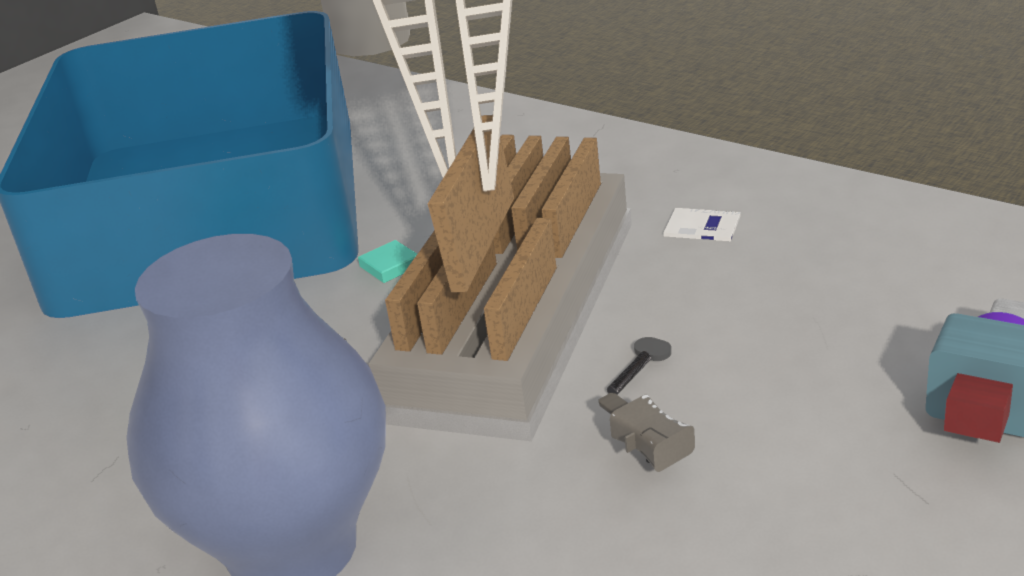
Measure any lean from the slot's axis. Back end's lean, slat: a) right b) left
b

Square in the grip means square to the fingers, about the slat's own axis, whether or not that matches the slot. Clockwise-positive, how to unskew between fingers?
-17°

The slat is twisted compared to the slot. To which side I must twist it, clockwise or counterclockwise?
Clockwise

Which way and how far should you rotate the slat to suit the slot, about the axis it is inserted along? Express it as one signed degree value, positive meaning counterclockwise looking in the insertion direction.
-2°

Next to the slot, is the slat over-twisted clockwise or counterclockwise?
counterclockwise
